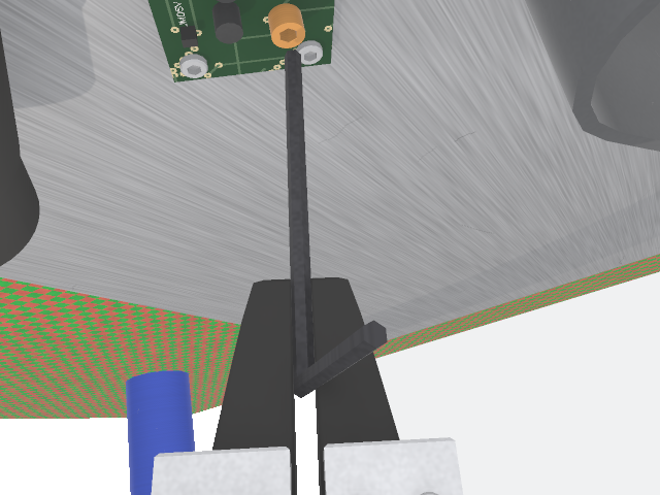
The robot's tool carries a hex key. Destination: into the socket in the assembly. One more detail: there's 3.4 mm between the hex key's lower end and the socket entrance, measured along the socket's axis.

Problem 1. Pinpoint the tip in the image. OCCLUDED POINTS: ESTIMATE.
(292, 54)
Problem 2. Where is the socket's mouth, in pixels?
(288, 35)
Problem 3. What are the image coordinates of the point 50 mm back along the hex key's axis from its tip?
(300, 267)
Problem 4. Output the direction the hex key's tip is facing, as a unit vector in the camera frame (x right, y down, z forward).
[-0.06, -0.89, 0.46]
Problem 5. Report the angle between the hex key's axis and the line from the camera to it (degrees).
44 deg
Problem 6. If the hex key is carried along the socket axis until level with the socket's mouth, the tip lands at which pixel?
(290, 42)
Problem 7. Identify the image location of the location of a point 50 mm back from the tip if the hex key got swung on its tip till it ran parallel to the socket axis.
(337, 271)
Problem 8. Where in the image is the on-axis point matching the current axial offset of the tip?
(291, 48)
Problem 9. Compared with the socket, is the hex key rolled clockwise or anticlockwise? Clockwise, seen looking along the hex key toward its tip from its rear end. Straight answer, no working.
Clockwise
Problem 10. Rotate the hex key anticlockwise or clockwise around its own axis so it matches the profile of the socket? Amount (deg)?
Anticlockwise, 21 deg
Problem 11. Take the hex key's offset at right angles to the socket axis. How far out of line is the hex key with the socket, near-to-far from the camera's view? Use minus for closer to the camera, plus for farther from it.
+2.0 mm
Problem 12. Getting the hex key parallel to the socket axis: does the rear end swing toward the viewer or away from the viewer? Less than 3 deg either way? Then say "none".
Away
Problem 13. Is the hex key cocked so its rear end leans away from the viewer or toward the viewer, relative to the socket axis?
Toward
